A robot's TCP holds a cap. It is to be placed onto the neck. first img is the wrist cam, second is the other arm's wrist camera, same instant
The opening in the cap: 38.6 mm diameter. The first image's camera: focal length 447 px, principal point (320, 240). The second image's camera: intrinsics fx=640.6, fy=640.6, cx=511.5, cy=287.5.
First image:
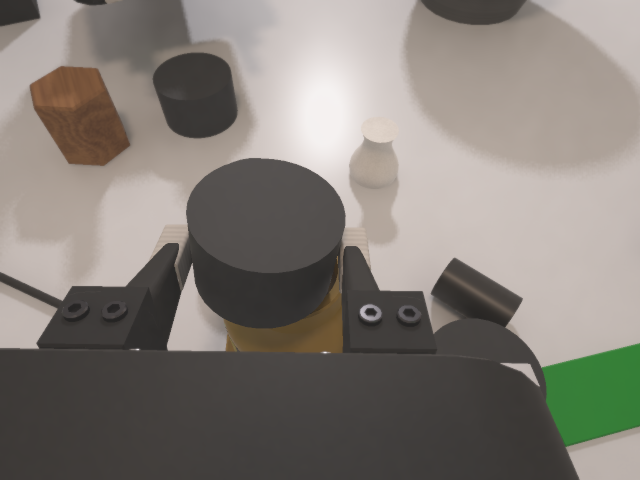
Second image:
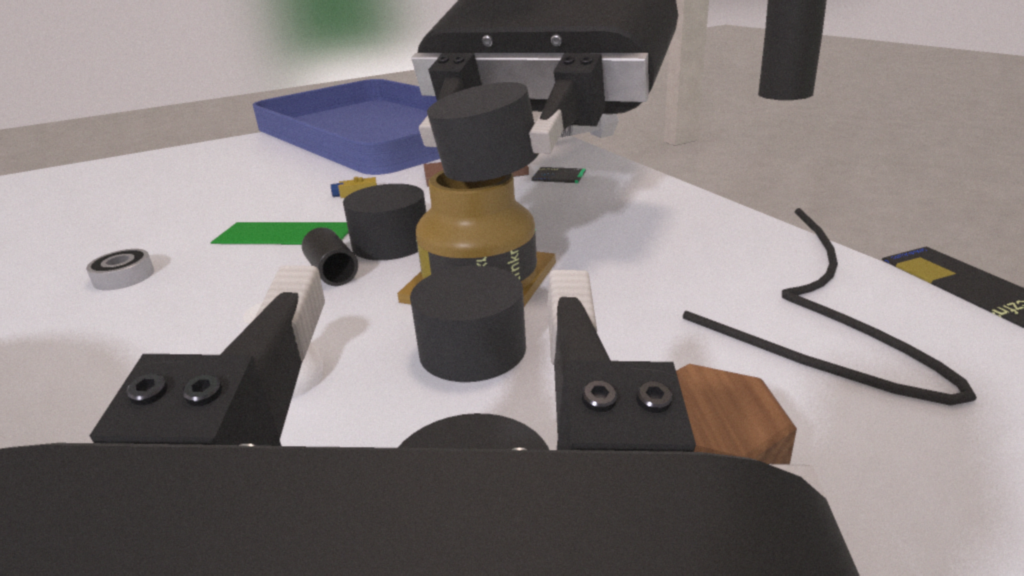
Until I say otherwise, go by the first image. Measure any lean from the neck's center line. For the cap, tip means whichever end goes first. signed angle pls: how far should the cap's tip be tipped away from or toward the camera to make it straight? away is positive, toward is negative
+5°

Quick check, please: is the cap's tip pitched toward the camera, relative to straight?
Yes

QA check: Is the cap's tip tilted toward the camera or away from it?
The tip is tilted 5° toward the camera.

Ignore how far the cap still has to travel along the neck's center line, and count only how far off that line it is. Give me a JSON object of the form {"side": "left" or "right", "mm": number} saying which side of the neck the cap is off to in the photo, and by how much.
{"side": "left", "mm": 9}

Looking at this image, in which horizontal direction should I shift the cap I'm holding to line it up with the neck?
To the right.

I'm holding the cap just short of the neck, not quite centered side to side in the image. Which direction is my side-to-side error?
Leftward.

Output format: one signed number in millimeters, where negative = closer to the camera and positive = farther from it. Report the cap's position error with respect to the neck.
-3

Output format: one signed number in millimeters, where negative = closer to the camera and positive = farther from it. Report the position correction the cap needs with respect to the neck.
3

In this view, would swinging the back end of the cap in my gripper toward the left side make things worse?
No

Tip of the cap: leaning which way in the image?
Left

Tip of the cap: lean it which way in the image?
Right
